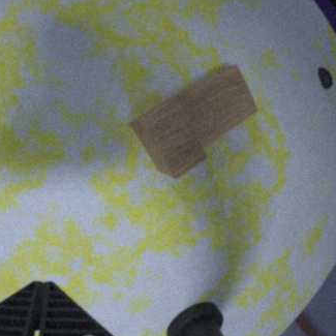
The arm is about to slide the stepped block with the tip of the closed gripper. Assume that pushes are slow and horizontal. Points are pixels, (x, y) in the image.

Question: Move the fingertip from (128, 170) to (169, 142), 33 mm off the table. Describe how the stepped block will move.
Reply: It slides along with almost no turn.
